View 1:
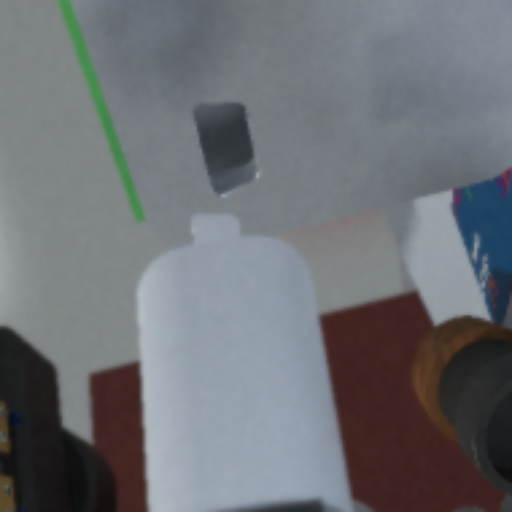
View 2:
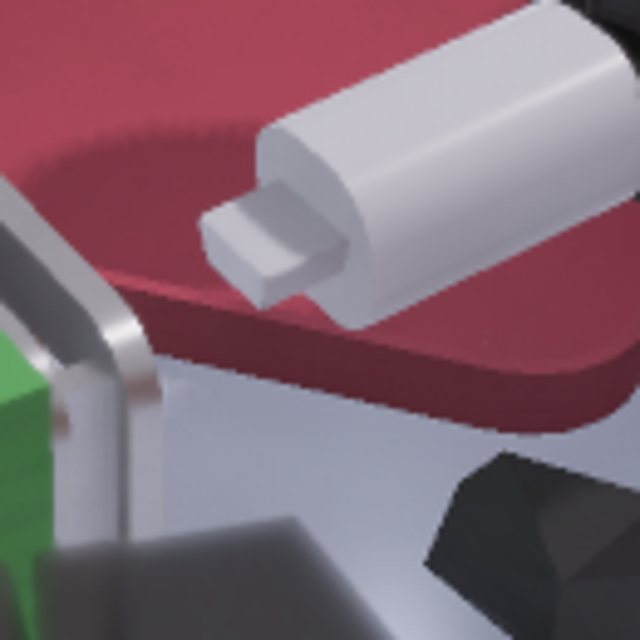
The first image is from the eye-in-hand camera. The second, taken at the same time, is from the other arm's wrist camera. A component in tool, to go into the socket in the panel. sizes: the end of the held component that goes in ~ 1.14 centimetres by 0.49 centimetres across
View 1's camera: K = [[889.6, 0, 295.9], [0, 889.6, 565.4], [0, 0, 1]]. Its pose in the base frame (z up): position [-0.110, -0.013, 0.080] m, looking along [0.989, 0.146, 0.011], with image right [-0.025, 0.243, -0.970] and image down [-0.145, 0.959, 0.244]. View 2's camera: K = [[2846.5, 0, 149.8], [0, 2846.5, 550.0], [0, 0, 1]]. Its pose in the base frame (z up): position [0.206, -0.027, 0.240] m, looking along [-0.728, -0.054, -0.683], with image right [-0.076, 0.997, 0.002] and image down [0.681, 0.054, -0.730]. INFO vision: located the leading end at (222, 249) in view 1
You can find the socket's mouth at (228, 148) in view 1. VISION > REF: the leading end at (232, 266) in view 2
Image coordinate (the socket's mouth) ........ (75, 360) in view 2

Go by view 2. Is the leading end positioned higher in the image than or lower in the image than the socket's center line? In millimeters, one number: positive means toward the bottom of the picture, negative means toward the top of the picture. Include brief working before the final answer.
Leading end at (232, 266), socket at (75, 360)
Gap along the axis ≈ 17.0 mm
Pushed straight in, it lands at (72, 326)
Its miss has a component of 32.7 px toward the top of the picture
Scale that way ≈ 11.12 px/mm
Offset = 32.7 / 11.12 = 2.9 mm
Final answer: -2.9

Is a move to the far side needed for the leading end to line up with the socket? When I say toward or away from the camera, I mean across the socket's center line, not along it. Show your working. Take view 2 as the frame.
View 2: leading end at (232, 266), socket at (75, 360)
View 1: leading end at (222, 249), socket at (228, 148)
Let g be the gap along the axis, d the offset away from view 2's camera, and s the offset downward in view 2
s ≈ -2.9 mm
In view 2 it looks 16.6 mm out along the axis: 0.92 g - 0.38 d = 16.6
In view 1 it looks -3.6 mm across the axis (right is positive): 0.71 d + 0.7 s = -3.6
Solving: g = 17.1 mm, d = -2.2 mm
Final answer: Yes

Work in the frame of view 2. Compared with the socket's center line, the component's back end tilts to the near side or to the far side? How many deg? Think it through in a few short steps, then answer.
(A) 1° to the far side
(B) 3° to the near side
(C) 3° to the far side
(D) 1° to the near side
Leading end at (232, 266)
30 mm back along its center line: (494, 142)
If it were straight, that would be at (495, 167)
The difference has a component of 9.1 px to the near side
At about 5.57 px/mm, that's 9.1 / 5.57 = 1.6 mm
Its back end leans asin(1.6 / 30) = 3° that way, so its leading end points to the far side
Final answer: B

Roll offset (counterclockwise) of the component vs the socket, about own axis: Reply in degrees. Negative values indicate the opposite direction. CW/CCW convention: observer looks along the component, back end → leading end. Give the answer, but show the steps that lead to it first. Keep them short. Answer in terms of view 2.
Across its leading end, its midline runs from (231, 246) to (233, 285)
Matched to the socket, that would run from (231, 246) to (233, 285)
So it's rolled about 0°
Final answer: 0
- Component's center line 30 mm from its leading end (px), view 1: (247, 464)
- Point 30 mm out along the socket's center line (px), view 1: (276, 327)
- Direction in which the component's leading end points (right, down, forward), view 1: [-0.12, -0.88, 0.47]
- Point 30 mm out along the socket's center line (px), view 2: (349, 255)
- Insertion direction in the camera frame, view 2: [-0.85, 0.36, -0.38]
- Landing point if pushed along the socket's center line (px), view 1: (198, 153)
